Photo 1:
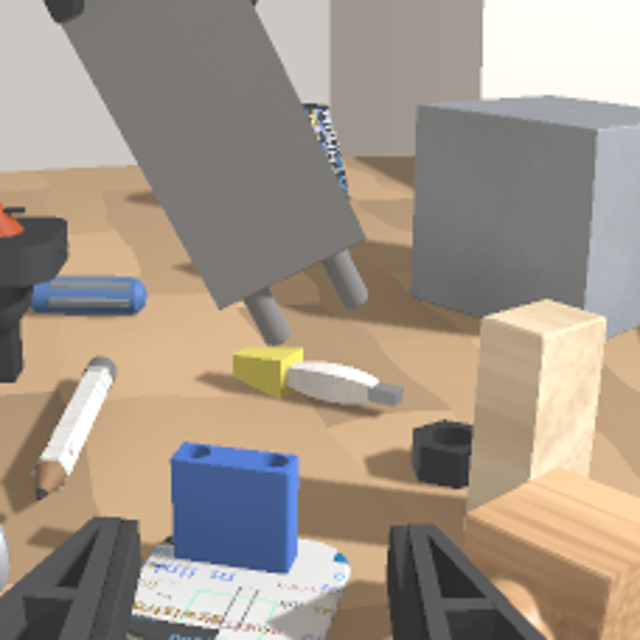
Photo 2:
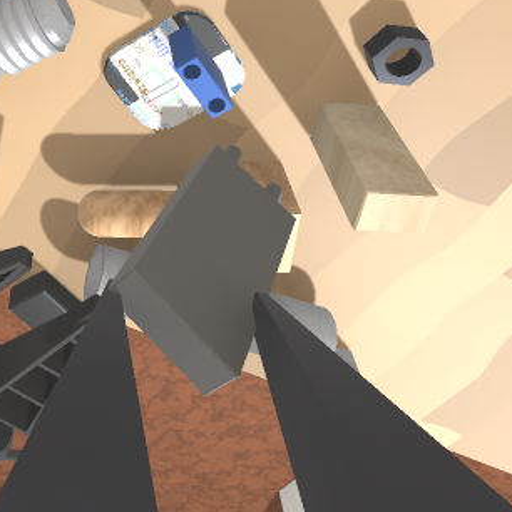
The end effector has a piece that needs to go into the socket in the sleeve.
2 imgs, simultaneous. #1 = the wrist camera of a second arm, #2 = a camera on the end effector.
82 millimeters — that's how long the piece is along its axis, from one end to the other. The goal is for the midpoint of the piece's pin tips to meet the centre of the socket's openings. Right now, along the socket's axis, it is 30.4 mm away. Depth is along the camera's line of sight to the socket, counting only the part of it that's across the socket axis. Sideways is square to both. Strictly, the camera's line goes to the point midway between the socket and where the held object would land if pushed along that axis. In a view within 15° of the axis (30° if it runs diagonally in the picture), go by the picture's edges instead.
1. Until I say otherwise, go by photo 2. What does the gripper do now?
Swing the piece's back end 20° to the right and 18° away from the viewer, pivoting on its leading end. Roll it 20° clockwise, as seen from its back end. Shift the piece 7.4 mm to the left and 15.1 mm toward the viewer. Then slide it straight in.
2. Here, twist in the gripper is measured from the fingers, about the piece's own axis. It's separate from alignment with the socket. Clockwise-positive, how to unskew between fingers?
-32°
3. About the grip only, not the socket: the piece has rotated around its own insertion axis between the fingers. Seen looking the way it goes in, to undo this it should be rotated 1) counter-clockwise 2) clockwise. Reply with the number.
1
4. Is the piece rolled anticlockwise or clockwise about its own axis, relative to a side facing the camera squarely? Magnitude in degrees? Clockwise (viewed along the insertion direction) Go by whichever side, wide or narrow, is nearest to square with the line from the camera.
19° clockwise
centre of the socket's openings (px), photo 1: [234, 456]
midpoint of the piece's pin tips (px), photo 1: [318, 320]
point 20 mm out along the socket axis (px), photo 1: [233, 367]
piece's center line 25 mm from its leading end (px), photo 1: [263, 214]
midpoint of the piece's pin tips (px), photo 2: [253, 171]
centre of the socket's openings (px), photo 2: [204, 89]
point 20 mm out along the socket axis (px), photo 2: [213, 121]
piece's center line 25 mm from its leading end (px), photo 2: [234, 209]
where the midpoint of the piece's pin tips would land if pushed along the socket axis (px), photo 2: [235, 117]
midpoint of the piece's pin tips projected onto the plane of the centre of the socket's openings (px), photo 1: [315, 459]
